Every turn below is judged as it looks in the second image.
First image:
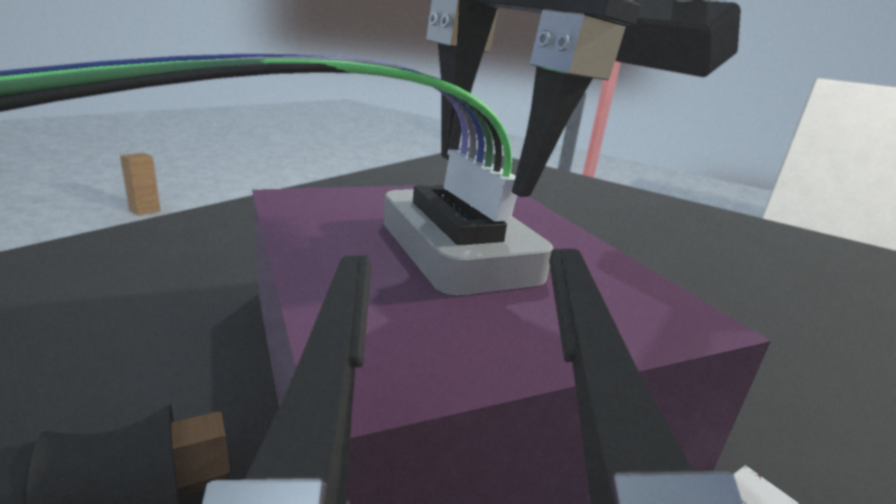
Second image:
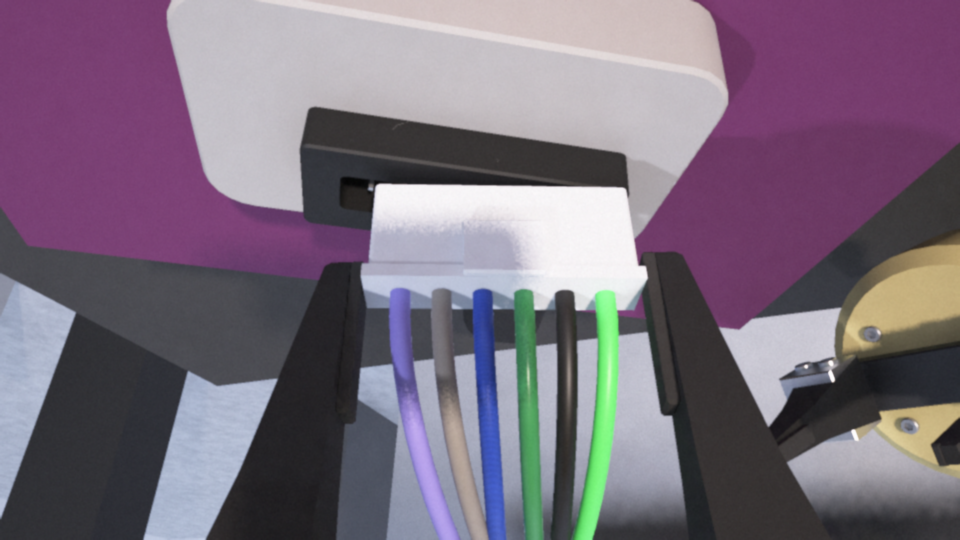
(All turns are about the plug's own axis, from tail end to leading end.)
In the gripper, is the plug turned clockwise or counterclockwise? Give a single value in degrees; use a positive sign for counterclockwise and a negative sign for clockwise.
-4

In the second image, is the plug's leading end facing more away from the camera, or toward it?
away

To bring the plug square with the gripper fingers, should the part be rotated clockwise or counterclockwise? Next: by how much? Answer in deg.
4° counterclockwise
